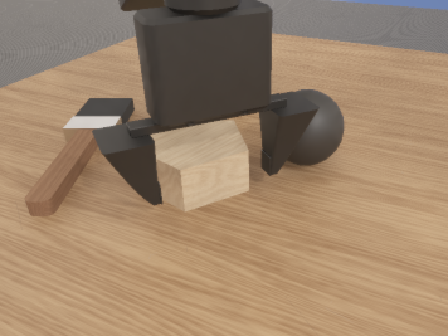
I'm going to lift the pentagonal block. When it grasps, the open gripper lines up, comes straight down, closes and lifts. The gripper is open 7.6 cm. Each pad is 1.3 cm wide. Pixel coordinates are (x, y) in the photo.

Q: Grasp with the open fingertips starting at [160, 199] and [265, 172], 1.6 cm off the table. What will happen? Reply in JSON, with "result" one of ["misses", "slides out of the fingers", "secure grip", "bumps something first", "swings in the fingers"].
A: {"result": "secure grip"}
